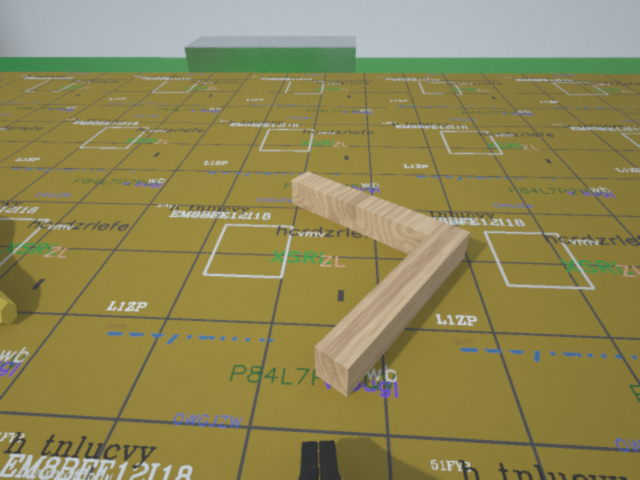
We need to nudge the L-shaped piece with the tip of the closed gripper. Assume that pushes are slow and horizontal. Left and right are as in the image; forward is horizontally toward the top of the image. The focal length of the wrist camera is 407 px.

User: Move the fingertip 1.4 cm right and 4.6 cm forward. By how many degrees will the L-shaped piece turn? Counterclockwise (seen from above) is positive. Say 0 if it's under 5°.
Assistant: 0

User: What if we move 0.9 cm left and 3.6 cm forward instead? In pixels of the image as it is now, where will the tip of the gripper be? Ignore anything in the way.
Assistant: [296, 360]

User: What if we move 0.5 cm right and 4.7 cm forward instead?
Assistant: [330, 336]

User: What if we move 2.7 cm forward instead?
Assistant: [317, 378]

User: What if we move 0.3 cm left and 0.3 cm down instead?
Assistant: [308, 457]
